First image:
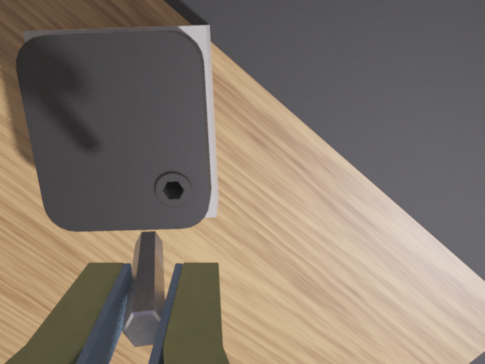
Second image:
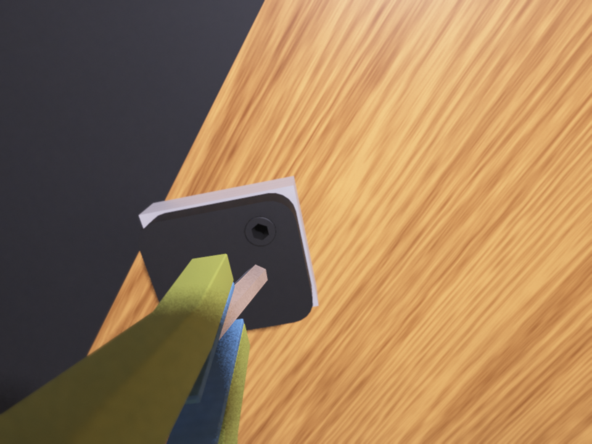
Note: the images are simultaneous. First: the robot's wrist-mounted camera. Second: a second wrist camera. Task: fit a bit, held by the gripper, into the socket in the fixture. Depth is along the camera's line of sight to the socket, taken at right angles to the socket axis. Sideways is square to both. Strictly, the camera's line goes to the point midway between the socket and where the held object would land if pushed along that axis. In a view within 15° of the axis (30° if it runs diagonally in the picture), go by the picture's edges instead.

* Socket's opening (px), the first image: [173, 190]
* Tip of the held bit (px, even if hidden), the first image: [149, 242]
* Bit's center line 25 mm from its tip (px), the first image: [147, 274]
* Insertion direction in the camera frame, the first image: [0.00, -0.34, 0.94]
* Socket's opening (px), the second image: [260, 231]
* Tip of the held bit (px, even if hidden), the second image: [257, 274]
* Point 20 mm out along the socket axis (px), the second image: [255, 251]
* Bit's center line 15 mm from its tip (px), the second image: [243, 290]
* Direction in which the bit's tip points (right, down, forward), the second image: [0.20, -0.19, 0.96]
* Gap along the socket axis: 36 mm
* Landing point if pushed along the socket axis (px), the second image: [265, 235]
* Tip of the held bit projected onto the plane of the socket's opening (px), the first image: [168, 195]
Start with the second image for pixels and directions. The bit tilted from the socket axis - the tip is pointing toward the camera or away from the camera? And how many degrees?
6° away
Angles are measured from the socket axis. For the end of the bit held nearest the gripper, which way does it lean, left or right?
left
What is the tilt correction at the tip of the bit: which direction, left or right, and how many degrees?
Left, 13°
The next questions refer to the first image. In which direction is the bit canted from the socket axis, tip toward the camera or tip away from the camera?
Away
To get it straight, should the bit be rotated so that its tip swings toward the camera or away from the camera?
Toward the camera
